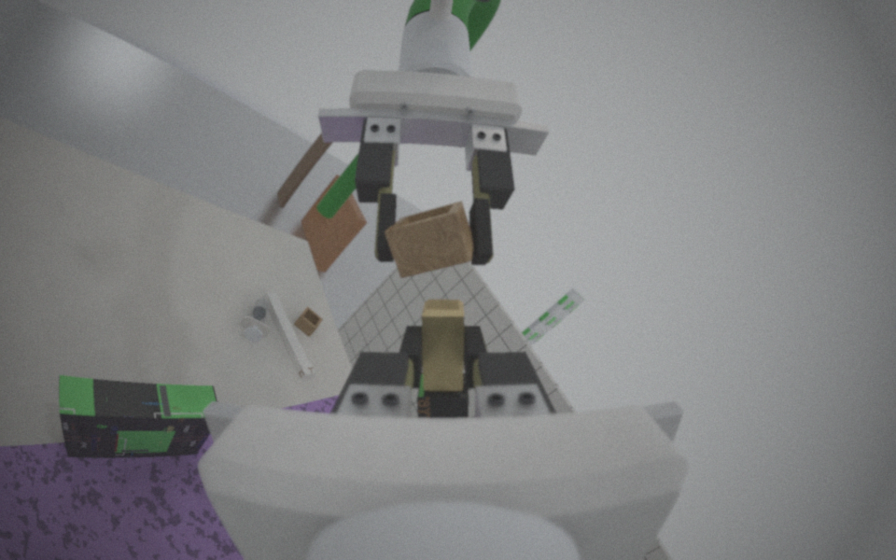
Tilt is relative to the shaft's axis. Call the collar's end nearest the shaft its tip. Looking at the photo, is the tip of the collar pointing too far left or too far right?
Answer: It's pointing too far right.

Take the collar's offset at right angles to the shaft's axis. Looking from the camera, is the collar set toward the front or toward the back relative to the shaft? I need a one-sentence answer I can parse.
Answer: It is set toward the back.

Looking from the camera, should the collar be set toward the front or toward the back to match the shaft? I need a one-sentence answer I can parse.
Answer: It should be set toward the front.

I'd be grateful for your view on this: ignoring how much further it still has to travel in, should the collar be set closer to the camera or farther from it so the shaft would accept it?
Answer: closer

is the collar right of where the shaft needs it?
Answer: no

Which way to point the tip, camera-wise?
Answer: Toward the camera.

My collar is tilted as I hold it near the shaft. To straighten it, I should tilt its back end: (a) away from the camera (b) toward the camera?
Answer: a

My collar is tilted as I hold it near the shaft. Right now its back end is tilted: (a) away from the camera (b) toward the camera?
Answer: b
